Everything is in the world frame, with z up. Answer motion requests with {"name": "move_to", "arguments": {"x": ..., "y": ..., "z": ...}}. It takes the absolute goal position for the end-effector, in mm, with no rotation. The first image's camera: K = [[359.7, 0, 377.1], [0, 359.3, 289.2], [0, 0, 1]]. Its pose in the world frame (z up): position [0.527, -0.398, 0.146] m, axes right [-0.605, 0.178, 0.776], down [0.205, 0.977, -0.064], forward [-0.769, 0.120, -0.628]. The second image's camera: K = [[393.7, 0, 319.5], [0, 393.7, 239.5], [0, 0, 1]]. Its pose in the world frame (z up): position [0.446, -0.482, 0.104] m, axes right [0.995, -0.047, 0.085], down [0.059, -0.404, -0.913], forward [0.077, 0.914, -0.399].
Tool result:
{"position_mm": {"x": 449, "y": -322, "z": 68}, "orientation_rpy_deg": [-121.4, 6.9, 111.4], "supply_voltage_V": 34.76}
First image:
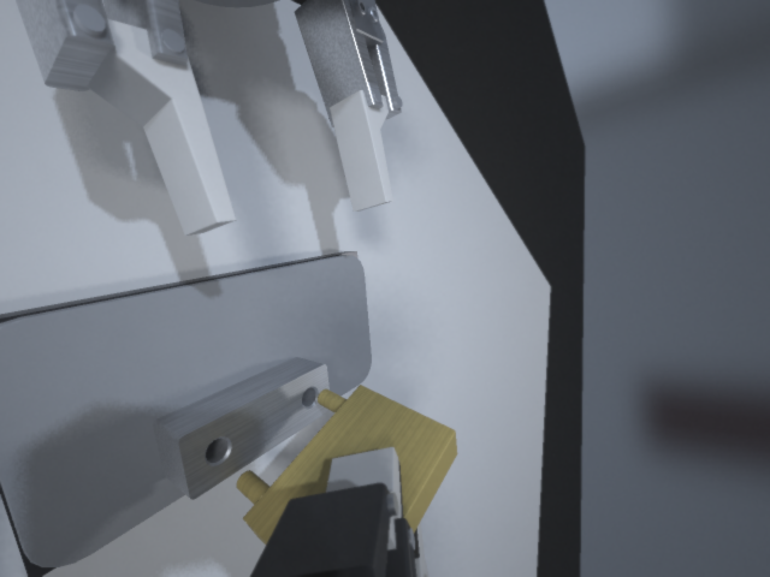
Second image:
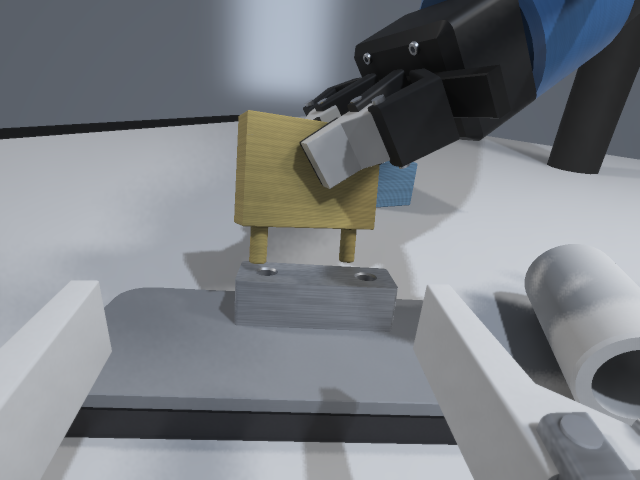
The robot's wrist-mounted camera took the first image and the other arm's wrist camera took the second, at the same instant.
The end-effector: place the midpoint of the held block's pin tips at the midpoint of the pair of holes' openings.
{"name": "move_to", "arguments": {"x": 454, "y": -330, "z": 67}}
